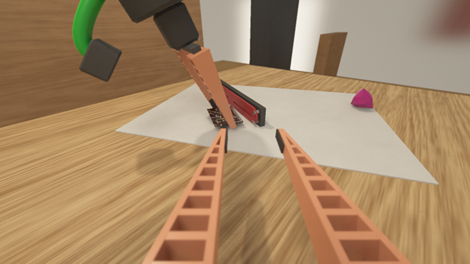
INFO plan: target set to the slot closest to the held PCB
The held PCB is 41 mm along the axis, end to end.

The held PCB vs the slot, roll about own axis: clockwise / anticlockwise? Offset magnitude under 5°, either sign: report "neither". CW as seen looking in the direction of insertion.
neither
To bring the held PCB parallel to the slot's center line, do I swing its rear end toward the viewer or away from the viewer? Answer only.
Toward
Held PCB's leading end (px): (236, 113)
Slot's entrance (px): (241, 108)
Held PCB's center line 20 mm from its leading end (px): (224, 115)
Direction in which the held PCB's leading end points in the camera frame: [0.96, -0.16, 0.24]
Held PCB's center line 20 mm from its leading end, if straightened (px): (224, 115)
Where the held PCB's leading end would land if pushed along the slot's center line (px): (243, 111)
